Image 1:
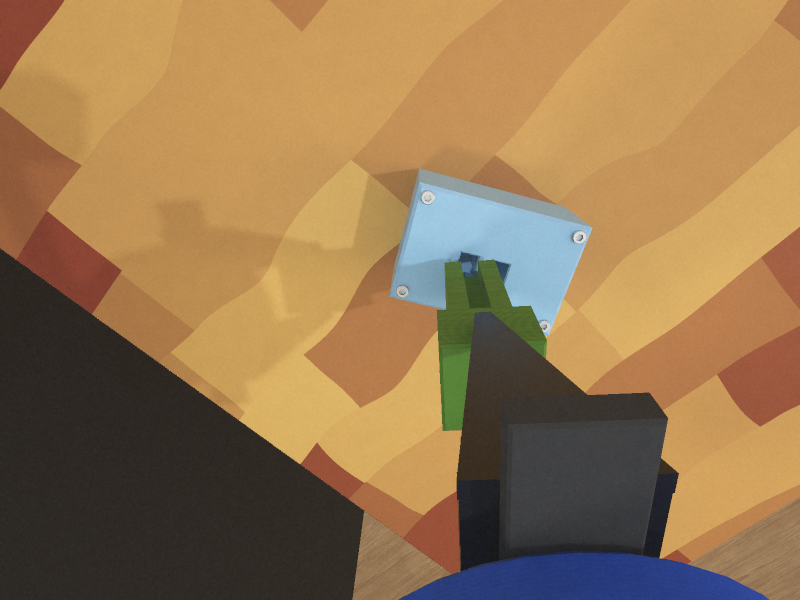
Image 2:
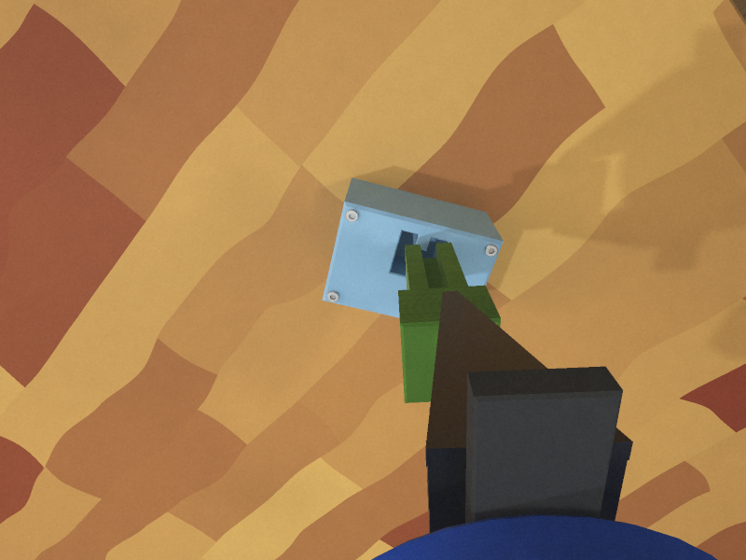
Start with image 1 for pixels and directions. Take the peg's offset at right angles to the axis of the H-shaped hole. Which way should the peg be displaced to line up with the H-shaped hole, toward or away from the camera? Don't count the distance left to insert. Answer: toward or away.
away
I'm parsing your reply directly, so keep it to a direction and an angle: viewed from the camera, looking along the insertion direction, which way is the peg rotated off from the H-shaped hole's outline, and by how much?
counterclockwise 18°
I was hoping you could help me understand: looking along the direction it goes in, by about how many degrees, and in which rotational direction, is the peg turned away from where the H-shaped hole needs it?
18° counterclockwise
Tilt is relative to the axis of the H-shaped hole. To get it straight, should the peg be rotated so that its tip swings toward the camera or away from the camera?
Away from the camera
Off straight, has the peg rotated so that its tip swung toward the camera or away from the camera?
Toward the camera
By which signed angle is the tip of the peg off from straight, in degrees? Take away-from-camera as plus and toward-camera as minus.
-2°
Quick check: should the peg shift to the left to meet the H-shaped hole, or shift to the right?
It should shift to the right.
